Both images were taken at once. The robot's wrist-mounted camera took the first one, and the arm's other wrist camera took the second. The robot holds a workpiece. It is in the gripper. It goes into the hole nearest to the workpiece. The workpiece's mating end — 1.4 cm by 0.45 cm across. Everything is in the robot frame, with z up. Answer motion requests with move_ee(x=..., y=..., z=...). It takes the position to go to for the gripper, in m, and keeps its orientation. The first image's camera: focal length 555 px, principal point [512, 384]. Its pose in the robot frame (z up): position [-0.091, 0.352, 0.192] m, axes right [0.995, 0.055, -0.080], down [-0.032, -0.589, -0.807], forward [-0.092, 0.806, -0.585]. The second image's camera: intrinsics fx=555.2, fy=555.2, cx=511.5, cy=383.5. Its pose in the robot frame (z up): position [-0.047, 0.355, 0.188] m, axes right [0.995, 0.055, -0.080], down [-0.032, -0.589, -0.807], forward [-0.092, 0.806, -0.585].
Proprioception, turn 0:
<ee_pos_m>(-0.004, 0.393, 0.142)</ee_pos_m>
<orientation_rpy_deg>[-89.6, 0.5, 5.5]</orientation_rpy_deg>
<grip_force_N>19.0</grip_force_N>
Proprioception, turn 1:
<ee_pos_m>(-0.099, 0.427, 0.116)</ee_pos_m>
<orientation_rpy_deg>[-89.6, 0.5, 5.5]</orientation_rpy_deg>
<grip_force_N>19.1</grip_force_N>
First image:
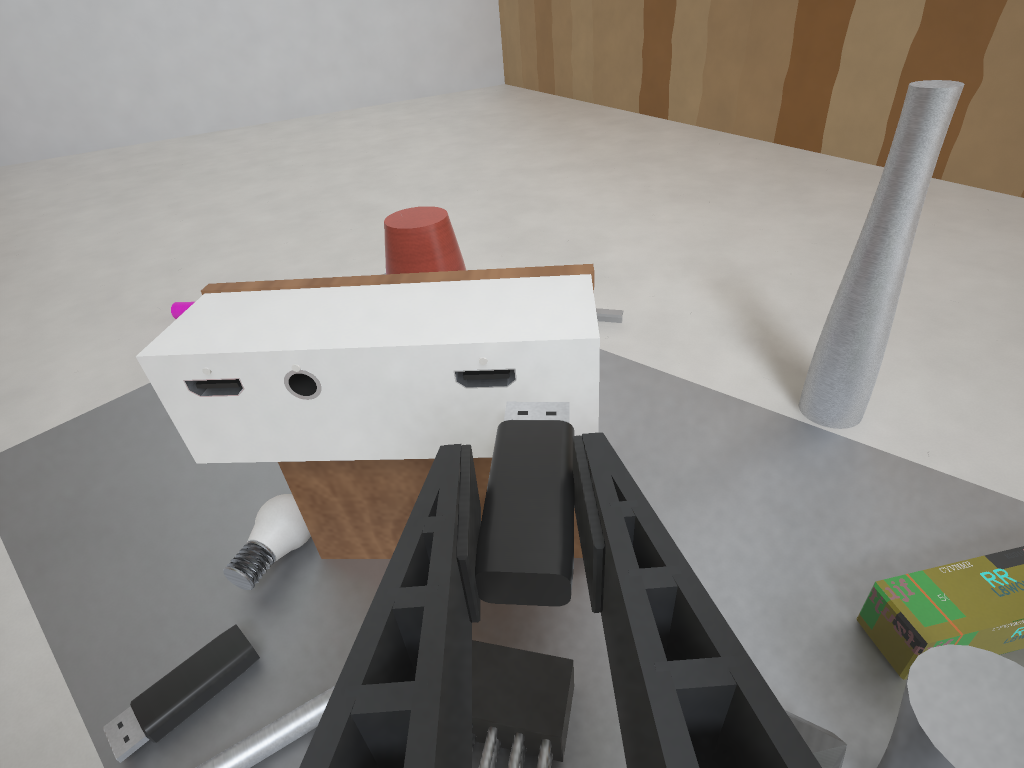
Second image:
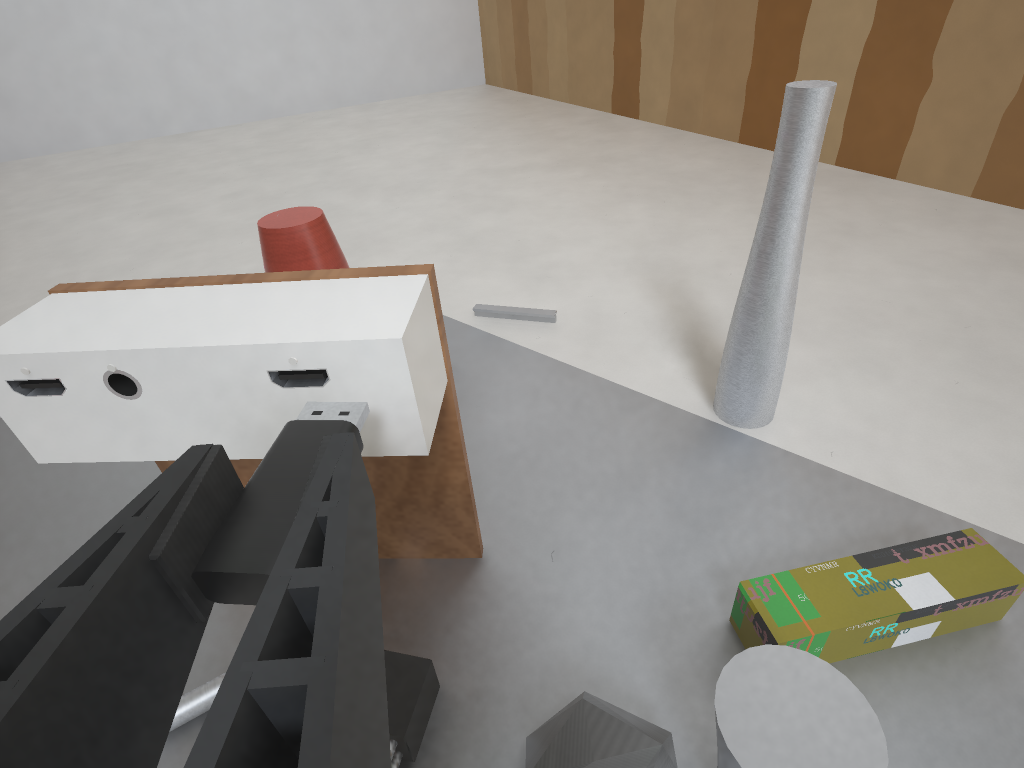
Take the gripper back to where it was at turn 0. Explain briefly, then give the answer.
Now at (-0.099, 0.427, 0.116)
Move by (0.095, -0.034, 0.026)
x: -0.099 + 0.095 = -0.004
y: 0.427 - 0.034 = 0.393
z: 0.116 + 0.026 = 0.142
=> move_ee(x=-0.004, y=0.393, z=0.142)

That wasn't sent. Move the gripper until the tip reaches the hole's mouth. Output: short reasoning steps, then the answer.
Now at (-0.099, 0.427, 0.116)
Move by (-0.013, 0.010, 0.002)
x: -0.099 - 0.013 = -0.112
y: 0.427 + 0.010 = 0.437
z: 0.116 + 0.002 = 0.118
=> move_ee(x=-0.112, y=0.437, z=0.118)

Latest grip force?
19.1 N

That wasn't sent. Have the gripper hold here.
move_ee(x=-0.099, y=0.427, z=0.116)
